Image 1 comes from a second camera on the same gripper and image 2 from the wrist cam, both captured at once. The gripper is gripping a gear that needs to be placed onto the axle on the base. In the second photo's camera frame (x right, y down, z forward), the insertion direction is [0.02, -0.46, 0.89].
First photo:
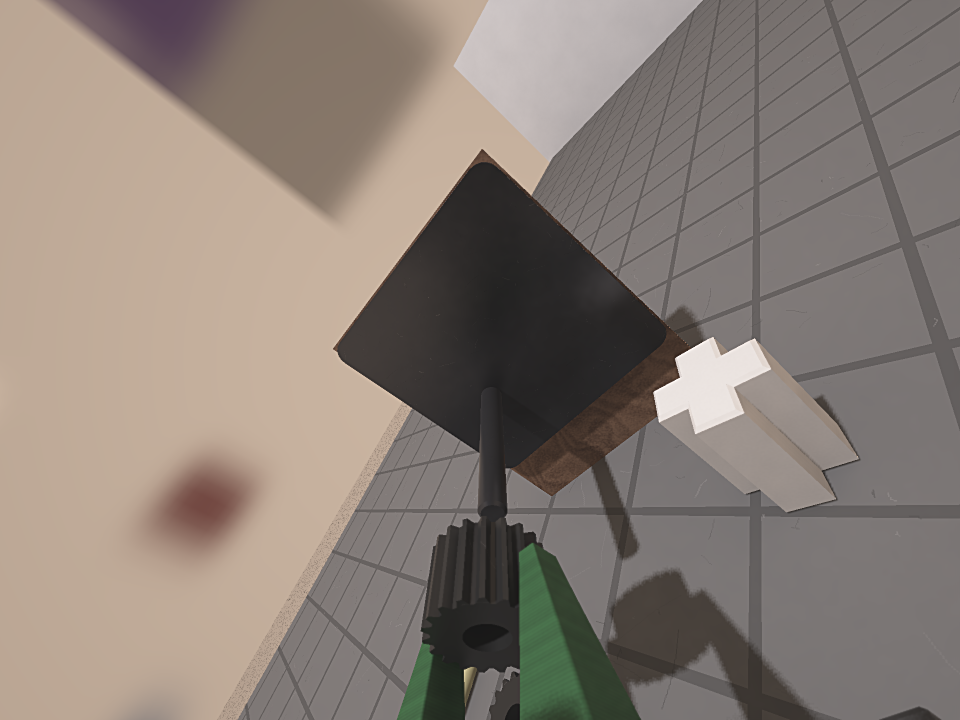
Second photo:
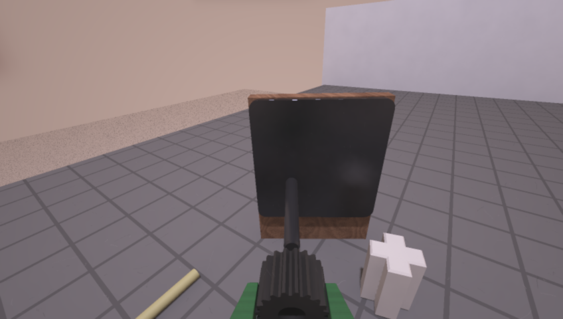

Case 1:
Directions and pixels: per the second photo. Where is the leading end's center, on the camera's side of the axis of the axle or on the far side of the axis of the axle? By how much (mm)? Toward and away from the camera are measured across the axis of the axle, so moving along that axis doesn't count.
Camera's side, 2 mm
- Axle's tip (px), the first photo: (492, 513)
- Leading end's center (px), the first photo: (488, 555)
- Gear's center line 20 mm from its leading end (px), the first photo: (487, 633)
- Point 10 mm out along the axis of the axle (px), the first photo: (492, 541)
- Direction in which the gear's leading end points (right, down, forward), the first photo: [0.03, -0.47, 0.88]
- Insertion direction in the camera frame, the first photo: [0.03, -0.47, 0.88]
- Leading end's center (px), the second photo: (291, 269)
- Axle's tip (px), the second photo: (291, 247)
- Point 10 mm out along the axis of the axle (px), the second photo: (291, 263)
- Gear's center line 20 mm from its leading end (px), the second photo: (291, 312)
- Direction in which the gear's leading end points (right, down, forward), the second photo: [0.03, -0.46, 0.89]
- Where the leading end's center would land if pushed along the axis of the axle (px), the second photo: (291, 245)
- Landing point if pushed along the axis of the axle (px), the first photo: (488, 511)
